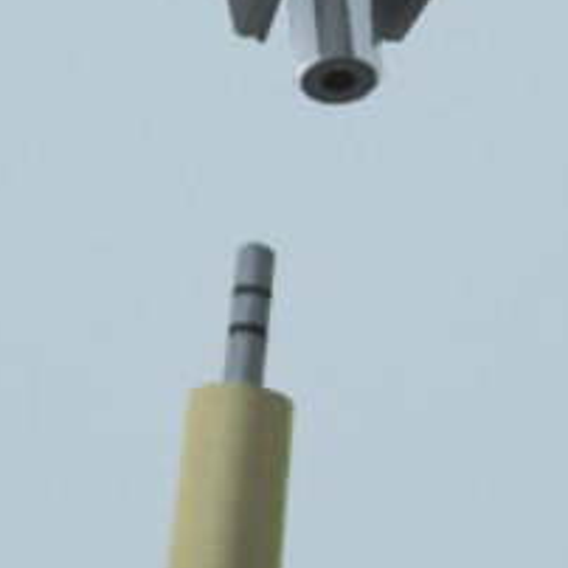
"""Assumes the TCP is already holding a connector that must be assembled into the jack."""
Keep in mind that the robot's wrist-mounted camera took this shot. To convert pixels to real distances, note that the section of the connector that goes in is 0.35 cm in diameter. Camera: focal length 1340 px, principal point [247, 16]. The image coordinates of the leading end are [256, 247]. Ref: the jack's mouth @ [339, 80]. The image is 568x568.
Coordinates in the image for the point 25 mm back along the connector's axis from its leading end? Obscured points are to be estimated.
[226, 538]
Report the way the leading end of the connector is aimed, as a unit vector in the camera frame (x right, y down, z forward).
[0.10, -0.82, 0.57]
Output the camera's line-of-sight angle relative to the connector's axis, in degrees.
65°
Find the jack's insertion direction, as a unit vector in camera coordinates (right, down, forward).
[-0.04, -0.76, 0.65]
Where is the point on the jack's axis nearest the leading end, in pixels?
[358, 260]
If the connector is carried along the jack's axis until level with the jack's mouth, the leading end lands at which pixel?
[247, 66]
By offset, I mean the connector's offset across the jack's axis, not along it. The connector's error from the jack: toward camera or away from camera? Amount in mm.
Toward camera, 3.5 mm.
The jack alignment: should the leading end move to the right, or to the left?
right
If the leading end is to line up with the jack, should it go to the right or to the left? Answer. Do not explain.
right
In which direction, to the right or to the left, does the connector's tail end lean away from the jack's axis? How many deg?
left, 8°
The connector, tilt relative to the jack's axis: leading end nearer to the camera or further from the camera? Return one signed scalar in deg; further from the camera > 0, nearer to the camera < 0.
-5
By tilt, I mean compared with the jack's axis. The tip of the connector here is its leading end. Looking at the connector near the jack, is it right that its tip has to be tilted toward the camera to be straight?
No
